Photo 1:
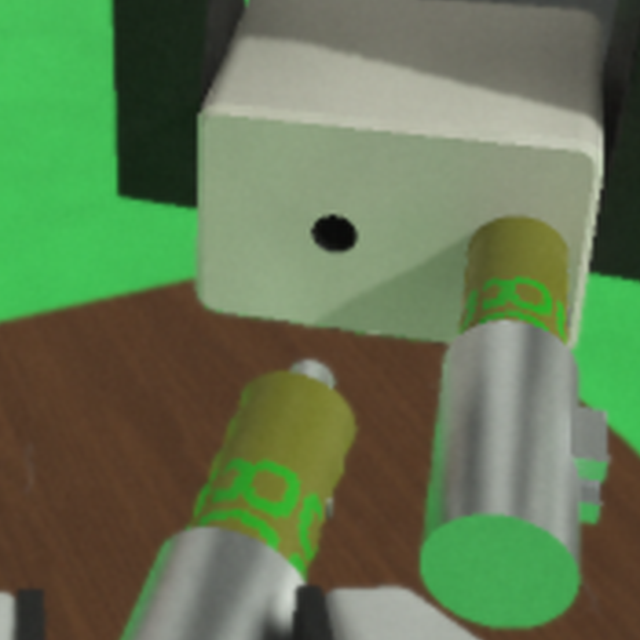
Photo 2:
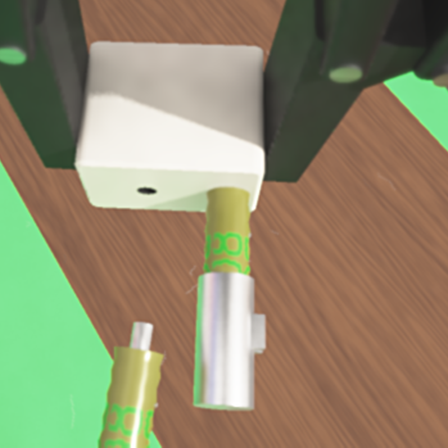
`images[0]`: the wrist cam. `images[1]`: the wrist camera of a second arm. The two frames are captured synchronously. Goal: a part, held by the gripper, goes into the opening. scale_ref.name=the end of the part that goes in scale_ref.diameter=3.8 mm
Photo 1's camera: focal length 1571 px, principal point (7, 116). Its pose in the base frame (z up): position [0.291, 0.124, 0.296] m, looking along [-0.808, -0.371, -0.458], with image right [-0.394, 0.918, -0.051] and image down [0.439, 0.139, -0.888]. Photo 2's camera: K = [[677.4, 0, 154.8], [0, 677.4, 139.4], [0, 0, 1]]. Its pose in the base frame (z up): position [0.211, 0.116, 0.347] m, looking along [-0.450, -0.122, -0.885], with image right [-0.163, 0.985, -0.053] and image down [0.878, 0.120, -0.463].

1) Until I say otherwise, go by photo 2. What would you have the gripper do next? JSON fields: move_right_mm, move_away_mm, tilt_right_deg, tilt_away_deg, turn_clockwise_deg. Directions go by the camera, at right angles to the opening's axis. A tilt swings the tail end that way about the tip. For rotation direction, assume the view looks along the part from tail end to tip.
{"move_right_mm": -1.3, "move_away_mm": 5.1, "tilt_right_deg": 5, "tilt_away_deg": -3, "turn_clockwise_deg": 0}
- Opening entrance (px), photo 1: (334, 234)
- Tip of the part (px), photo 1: (312, 377)
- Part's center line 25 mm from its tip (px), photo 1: (228, 596)
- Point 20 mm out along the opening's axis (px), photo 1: (305, 352)
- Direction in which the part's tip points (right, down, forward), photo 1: [0.39, -0.51, 0.77]
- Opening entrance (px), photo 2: (146, 190)
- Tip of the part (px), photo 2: (143, 323)
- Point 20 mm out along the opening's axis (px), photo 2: (140, 280)
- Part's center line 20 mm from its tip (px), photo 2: (125, 434)
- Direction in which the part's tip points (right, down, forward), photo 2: [0.16, -0.91, 0.38]
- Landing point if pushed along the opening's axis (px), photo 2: (153, 182)
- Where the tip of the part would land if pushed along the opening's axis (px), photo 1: (354, 195)

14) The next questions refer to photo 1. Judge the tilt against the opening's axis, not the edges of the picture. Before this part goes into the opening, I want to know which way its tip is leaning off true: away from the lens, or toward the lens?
Toward the lens

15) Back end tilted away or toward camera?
away

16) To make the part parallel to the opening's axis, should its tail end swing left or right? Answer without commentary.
Right
